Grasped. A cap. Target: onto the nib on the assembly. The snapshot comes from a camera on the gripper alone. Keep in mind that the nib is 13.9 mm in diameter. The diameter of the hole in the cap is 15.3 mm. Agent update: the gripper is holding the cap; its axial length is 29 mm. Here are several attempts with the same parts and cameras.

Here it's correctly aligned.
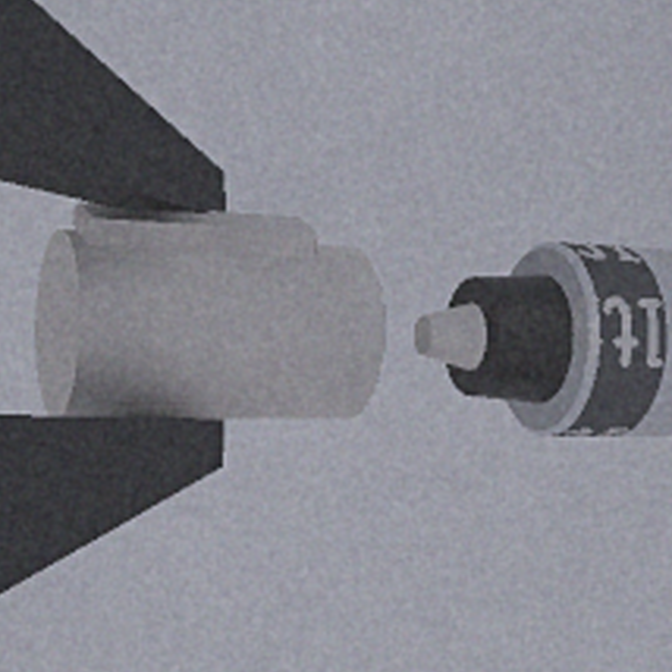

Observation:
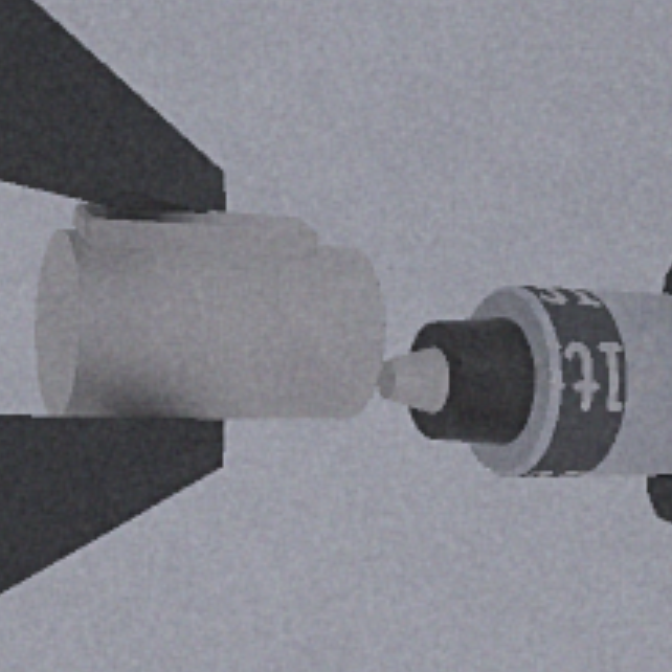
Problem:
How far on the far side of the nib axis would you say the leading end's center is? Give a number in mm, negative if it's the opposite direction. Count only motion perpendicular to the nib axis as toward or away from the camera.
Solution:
-2.8
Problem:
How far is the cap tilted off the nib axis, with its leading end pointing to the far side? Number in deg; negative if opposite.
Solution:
-2
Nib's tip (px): (386, 379)
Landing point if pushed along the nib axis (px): (399, 334)

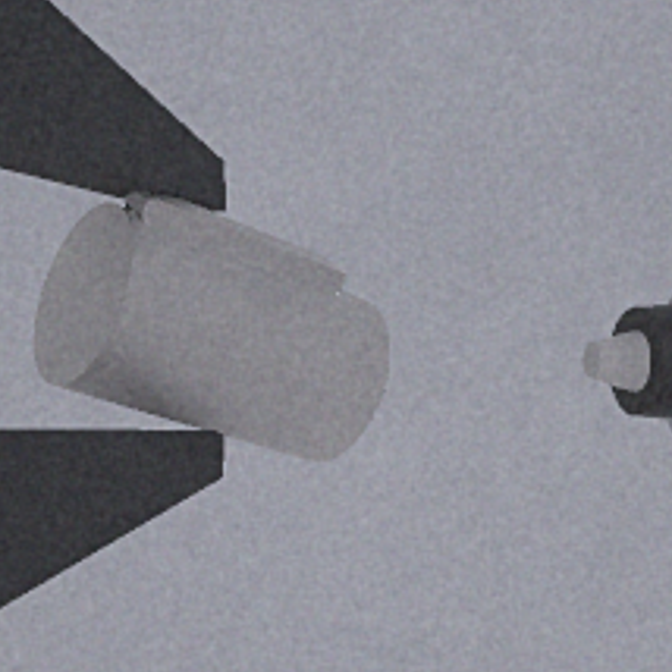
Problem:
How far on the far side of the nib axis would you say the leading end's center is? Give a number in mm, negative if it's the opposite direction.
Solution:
-3.5
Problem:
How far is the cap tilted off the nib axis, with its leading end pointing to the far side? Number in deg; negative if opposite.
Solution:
16
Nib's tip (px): (591, 360)
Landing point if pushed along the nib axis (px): (606, 383)

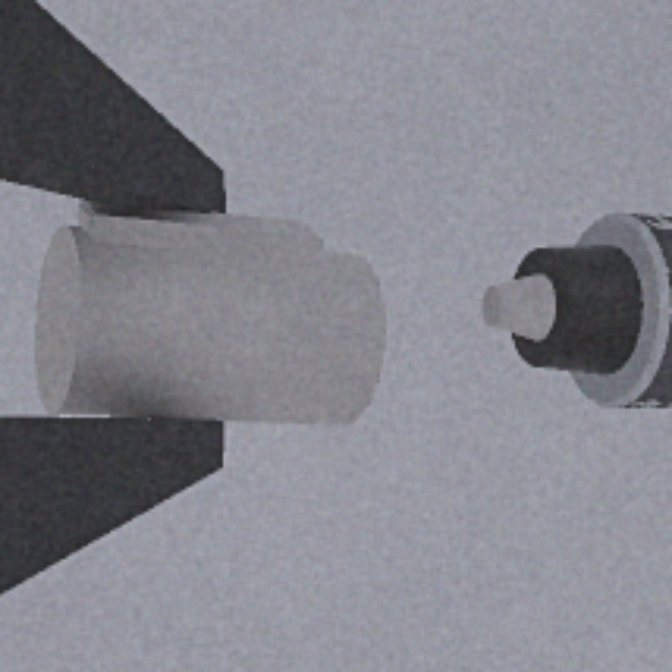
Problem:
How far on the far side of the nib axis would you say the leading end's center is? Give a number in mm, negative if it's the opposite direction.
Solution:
3.9
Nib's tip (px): (491, 305)
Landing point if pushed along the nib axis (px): (472, 343)

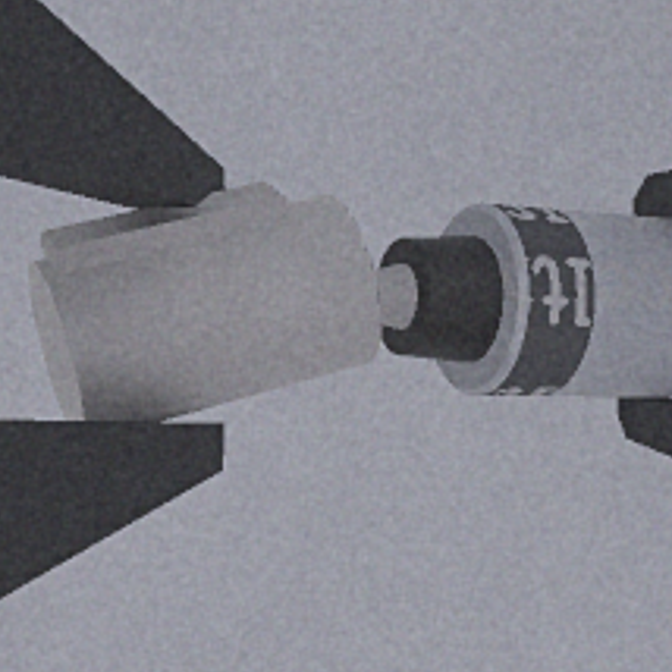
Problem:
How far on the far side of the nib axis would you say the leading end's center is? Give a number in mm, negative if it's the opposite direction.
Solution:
-5.4
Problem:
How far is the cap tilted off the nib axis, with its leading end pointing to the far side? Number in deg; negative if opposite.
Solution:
-7
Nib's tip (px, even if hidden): (353, 294)
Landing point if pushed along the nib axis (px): (378, 280)

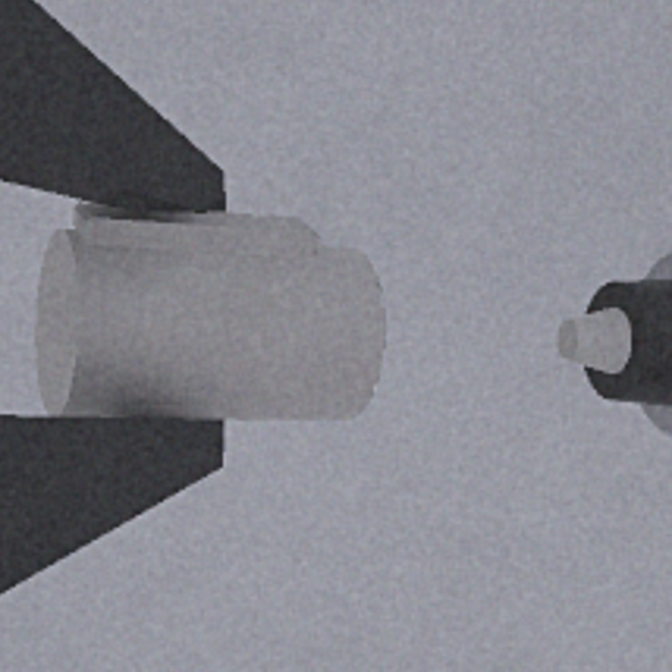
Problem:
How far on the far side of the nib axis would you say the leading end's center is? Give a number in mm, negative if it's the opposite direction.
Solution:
6.9
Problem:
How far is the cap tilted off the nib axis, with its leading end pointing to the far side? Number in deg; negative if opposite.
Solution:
0
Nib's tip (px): (567, 339)
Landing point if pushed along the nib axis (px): (533, 339)

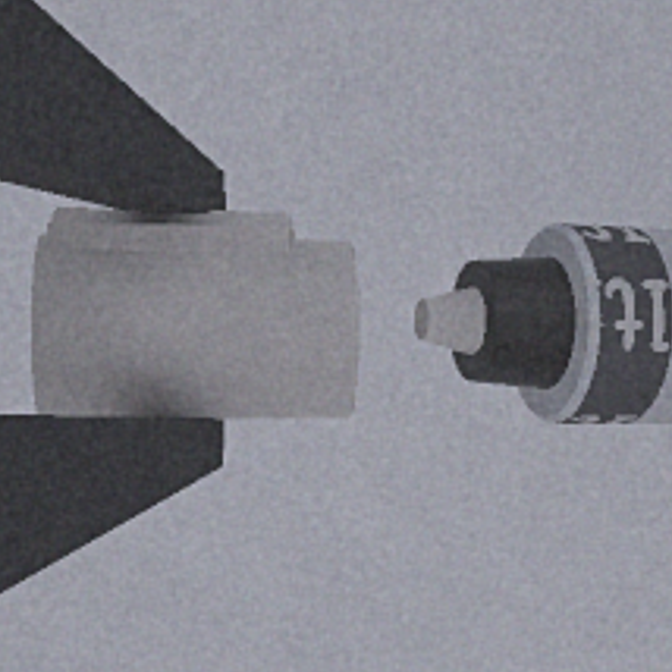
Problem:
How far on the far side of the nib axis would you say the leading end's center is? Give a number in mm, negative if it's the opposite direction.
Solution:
-2.4
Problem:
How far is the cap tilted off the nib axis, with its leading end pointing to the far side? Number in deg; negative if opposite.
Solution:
-13
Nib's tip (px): (421, 319)
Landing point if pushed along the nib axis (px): (429, 331)

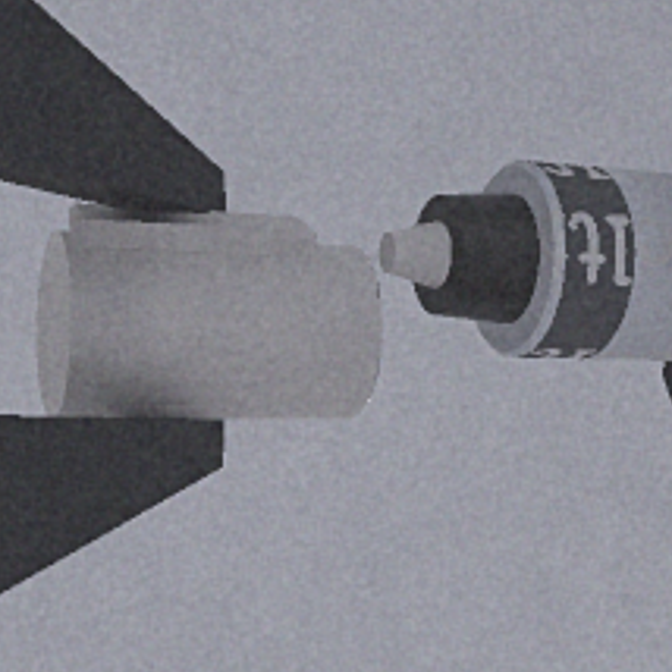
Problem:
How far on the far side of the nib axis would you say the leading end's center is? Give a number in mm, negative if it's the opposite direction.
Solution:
-1.4
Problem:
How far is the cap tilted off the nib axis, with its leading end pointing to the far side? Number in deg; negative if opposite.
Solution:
-2
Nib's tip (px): (387, 252)
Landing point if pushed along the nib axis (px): (389, 333)
